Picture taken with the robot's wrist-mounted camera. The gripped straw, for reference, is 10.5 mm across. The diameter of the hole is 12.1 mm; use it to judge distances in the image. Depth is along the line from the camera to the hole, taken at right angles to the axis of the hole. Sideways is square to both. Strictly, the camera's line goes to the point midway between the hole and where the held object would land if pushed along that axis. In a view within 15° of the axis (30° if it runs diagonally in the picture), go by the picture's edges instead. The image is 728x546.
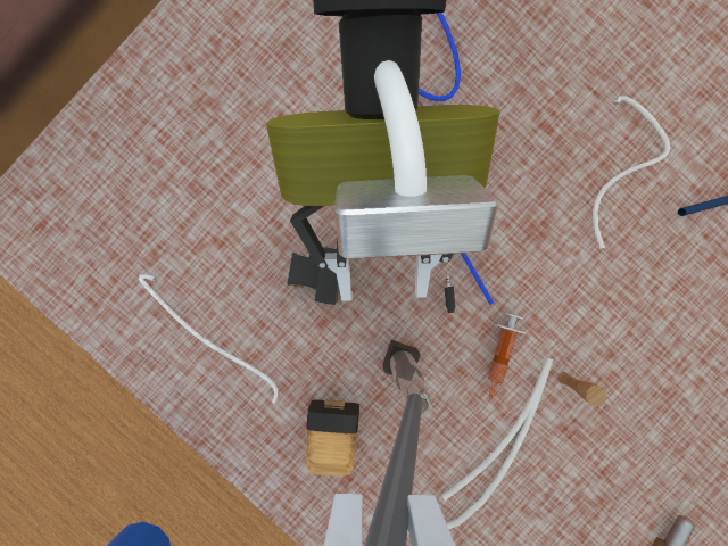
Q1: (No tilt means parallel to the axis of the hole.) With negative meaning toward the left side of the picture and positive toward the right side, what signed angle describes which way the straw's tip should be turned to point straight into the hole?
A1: -9°
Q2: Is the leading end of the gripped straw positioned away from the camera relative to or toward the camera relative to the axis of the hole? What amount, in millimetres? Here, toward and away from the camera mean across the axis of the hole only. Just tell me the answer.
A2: toward, 10 mm
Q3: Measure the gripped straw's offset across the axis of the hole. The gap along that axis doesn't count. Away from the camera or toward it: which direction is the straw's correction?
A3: Away from the camera.
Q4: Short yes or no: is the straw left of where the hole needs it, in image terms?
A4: Yes
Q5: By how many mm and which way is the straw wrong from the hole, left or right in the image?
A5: 2 mm left
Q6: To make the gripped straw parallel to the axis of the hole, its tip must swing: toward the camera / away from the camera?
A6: toward
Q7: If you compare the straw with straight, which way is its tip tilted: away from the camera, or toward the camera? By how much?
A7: Away from the camera, 12 degrees
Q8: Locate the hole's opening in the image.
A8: (420, 405)
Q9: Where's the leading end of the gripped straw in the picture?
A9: (414, 401)
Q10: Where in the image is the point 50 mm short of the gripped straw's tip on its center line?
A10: (409, 428)
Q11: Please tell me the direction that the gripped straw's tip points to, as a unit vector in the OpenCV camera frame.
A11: [0.22, 0.12, 0.97]
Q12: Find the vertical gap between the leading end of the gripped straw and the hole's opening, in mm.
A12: 11 mm
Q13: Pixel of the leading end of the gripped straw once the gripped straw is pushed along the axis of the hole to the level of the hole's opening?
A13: (412, 394)
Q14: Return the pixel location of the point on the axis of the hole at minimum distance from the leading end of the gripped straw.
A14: (423, 412)
